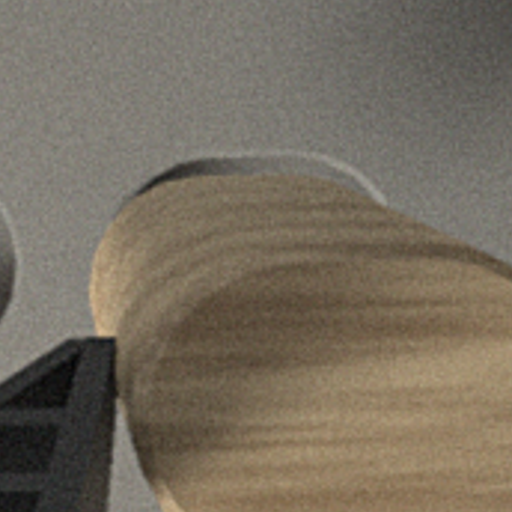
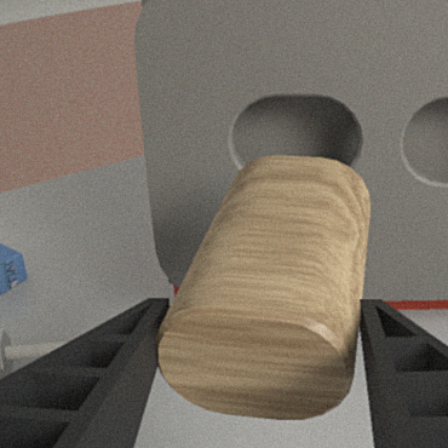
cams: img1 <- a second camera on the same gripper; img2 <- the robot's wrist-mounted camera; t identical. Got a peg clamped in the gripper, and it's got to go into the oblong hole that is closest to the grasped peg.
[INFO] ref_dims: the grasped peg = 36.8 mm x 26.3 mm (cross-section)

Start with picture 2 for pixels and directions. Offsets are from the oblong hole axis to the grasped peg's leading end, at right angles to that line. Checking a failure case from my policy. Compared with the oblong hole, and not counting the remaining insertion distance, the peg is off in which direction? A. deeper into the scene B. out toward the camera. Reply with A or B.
A
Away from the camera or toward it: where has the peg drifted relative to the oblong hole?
Away from it
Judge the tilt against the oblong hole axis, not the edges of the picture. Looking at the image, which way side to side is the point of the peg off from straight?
Right
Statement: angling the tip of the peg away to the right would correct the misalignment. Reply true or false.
false
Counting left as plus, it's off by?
-2 mm
